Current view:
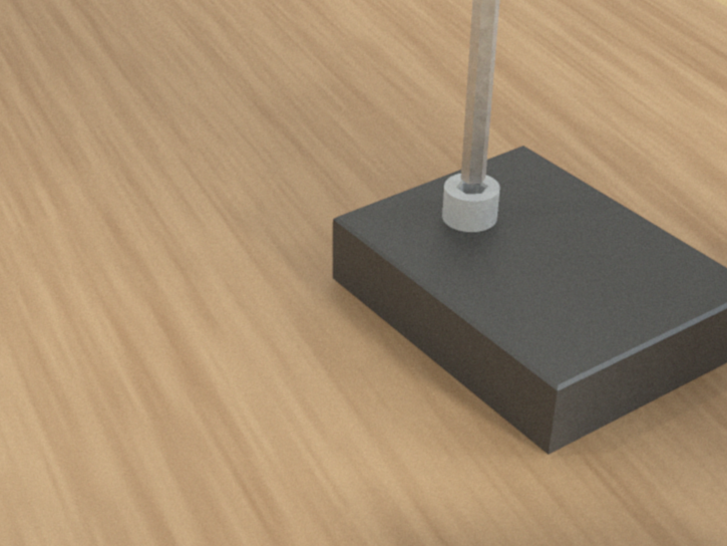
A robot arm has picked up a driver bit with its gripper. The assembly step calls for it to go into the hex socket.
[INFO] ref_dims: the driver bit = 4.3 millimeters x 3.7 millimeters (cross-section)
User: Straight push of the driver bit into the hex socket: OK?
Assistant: Yes. It's lined up and straight, so push it straight in.

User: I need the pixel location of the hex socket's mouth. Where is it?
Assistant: (472, 186)

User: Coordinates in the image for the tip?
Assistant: (473, 179)

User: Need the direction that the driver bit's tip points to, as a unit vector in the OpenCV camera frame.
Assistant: [0.03, 0.78, 0.63]

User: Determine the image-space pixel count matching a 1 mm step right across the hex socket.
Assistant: 5.9

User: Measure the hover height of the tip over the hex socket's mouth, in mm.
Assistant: 1.5

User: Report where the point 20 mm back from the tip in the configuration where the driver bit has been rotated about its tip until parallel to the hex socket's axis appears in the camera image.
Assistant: (481, 72)

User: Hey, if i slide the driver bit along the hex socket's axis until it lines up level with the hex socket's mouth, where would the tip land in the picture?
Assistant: (472, 187)
